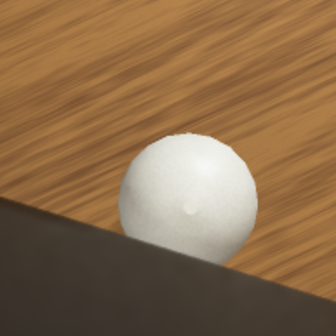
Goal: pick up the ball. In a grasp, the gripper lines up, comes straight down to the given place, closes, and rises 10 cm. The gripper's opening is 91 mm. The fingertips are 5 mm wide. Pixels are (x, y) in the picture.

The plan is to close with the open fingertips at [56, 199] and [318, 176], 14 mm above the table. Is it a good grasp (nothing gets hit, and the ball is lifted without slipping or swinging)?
Yes
